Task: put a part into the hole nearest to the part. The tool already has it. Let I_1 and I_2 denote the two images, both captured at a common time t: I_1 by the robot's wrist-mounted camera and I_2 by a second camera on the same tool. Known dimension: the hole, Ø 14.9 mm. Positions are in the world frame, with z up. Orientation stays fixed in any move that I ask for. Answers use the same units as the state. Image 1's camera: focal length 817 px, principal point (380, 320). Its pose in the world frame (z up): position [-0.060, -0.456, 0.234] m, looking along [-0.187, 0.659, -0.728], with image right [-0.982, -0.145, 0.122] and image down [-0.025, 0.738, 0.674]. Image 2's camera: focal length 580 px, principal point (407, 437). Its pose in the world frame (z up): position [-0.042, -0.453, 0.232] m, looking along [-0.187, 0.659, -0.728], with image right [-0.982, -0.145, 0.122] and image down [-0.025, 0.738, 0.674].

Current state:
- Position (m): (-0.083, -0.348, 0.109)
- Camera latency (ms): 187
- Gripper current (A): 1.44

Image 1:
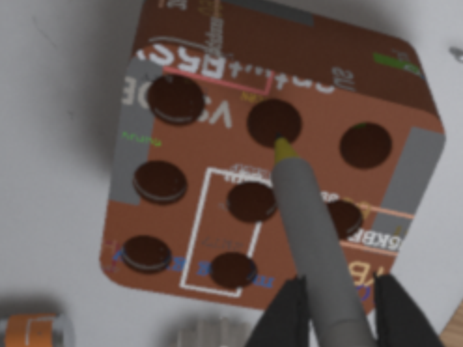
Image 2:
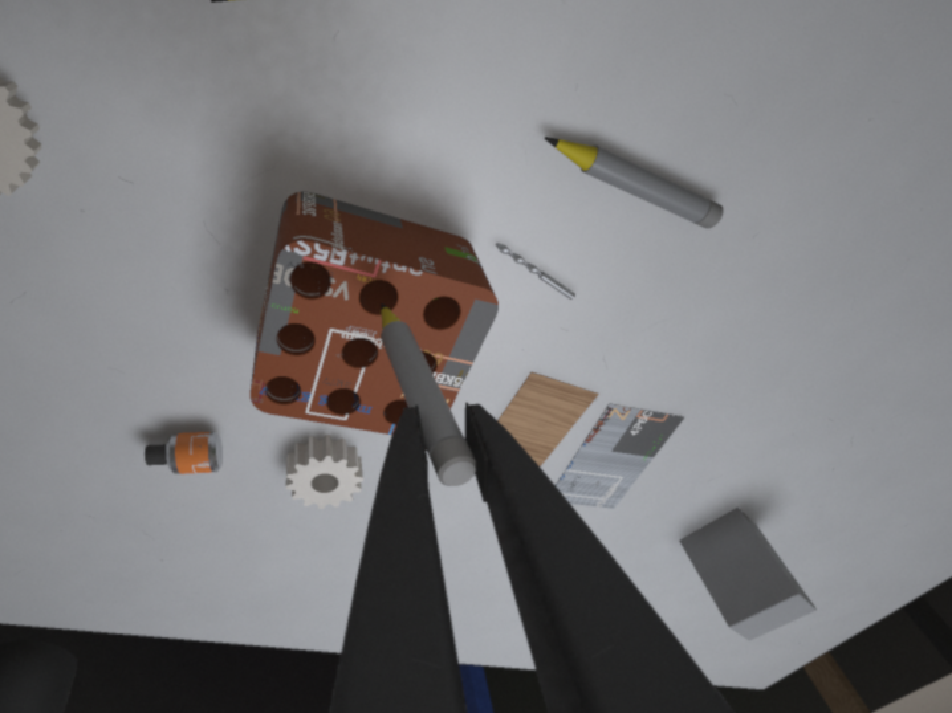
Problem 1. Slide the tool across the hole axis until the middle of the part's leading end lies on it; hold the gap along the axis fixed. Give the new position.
(-0.082, -0.348, 0.109)
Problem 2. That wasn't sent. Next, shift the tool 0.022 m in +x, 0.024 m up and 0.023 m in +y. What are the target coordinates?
(-0.061, -0.325, 0.133)
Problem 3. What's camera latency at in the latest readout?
187 ms
